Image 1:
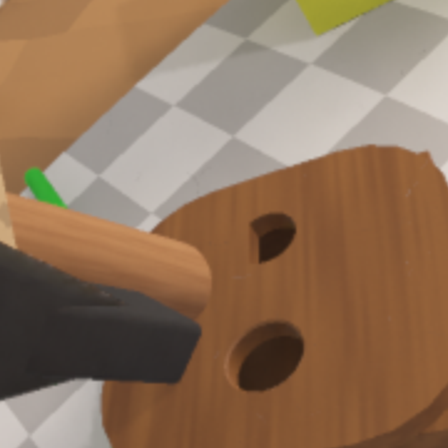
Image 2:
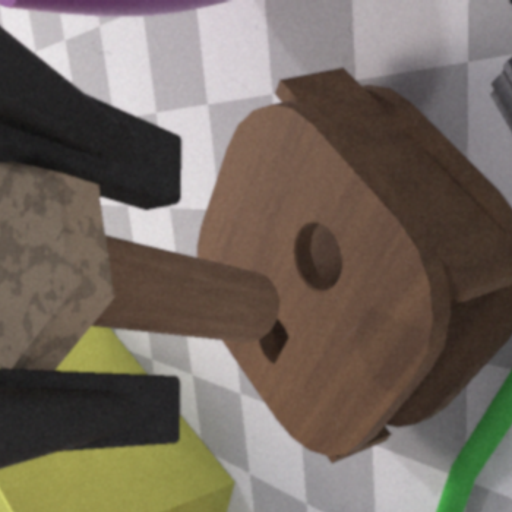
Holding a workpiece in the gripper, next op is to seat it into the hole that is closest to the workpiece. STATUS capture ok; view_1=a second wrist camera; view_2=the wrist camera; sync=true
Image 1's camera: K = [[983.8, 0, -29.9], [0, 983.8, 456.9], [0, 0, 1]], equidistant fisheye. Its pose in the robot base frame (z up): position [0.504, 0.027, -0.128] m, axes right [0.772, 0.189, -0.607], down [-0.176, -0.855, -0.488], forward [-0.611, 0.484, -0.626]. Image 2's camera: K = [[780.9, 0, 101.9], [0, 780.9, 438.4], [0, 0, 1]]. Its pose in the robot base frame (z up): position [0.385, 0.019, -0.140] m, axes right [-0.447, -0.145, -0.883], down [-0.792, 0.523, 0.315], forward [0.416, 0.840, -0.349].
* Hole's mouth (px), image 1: (264, 355)
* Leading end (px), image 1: (172, 285)
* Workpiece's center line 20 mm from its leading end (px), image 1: (92, 267)
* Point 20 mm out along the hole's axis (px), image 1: (203, 272)
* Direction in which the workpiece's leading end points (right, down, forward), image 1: [0.65, -0.04, 0.75]
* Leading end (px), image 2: (247, 307)
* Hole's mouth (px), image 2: (317, 257)
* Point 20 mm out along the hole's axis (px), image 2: (227, 284)
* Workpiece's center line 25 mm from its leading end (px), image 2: (161, 292)
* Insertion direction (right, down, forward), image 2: [0.88, -0.31, 0.35]
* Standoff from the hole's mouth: 19.0 mm
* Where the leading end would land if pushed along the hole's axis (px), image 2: (332, 280)
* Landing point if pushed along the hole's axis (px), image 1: (231, 361)

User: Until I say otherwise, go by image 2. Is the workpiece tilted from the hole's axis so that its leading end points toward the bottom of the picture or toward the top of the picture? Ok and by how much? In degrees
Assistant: 14 degrees down

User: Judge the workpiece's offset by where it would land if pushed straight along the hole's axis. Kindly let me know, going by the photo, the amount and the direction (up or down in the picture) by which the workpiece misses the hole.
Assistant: Down, 4.8 mm

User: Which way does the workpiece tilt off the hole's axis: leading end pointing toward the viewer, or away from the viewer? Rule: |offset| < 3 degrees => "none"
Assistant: Away

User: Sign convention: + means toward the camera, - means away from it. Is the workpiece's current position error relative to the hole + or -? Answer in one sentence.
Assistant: The error is +.

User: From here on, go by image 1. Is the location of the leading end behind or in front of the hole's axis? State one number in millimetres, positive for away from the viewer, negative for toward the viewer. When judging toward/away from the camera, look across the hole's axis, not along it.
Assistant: 3.2

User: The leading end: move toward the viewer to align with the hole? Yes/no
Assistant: Yes

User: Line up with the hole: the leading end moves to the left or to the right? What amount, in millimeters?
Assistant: 4.5 mm right
